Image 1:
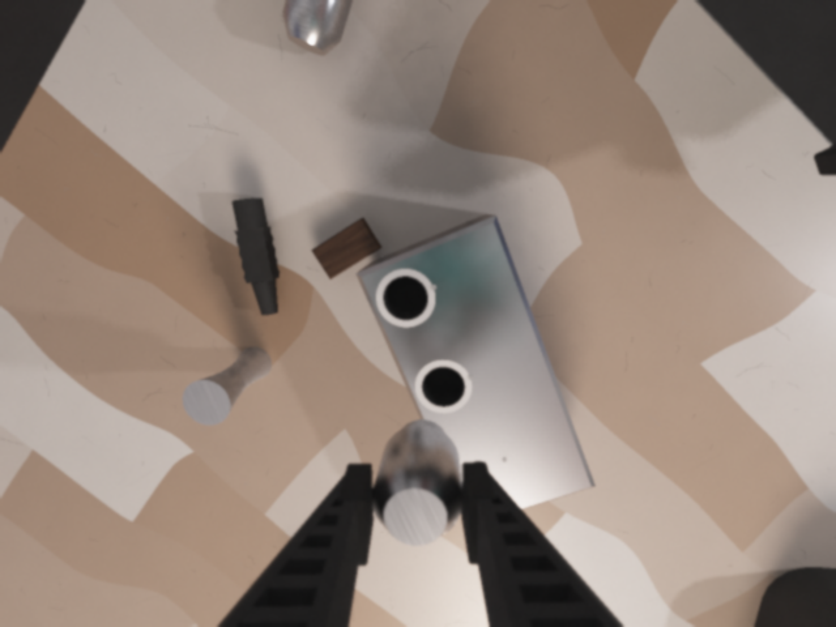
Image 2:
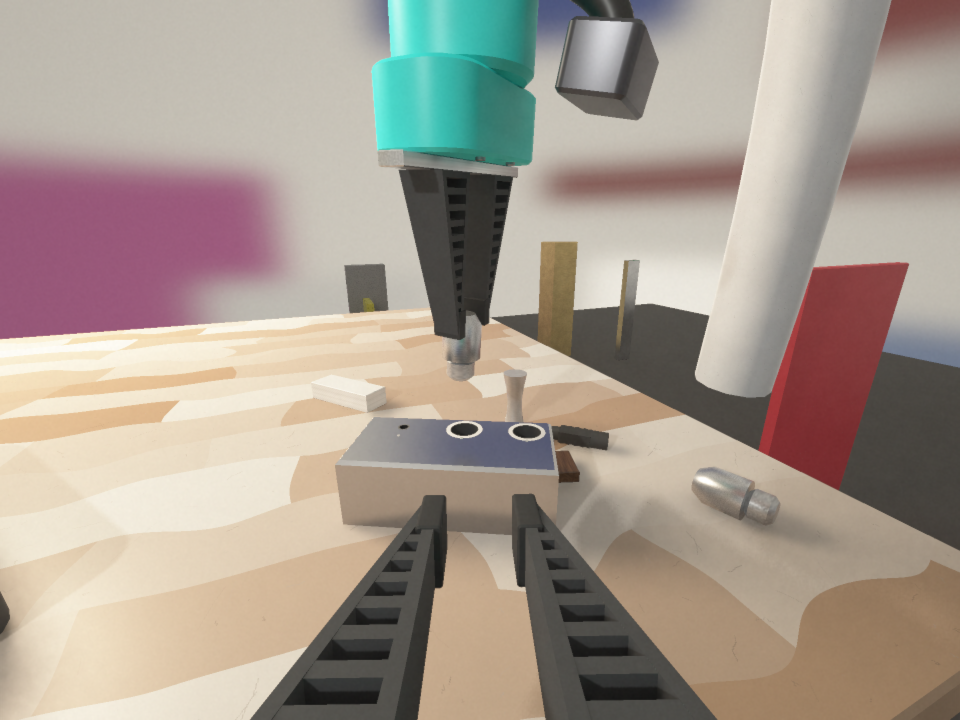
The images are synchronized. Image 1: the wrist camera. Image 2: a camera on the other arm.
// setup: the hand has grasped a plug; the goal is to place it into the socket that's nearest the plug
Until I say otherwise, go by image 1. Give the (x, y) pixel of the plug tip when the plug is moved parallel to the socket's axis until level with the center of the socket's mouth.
(426, 400)

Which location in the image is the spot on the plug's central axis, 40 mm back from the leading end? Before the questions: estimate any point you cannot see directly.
(415, 514)

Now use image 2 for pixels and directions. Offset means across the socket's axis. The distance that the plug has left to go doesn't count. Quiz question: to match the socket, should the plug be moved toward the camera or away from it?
Toward it

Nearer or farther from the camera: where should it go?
nearer

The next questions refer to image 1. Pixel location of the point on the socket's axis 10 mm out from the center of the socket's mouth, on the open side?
(443, 397)

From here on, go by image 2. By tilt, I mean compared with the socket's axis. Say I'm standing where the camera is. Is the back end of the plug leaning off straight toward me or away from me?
Toward

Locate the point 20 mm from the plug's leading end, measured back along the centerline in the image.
(461, 347)

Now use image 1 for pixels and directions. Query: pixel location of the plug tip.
(422, 440)

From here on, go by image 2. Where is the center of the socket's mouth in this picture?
(464, 429)

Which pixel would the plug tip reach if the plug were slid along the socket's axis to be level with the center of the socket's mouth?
(461, 422)

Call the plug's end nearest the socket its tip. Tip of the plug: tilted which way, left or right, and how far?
3.1° to the left

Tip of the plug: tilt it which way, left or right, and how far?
3.1° to the right

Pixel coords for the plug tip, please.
(460, 377)

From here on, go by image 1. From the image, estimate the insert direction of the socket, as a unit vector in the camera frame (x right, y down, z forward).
[0.06, -0.23, 0.97]

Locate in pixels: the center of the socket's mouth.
(443, 387)

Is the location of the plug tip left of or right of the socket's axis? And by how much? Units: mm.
Left, 6.4 mm
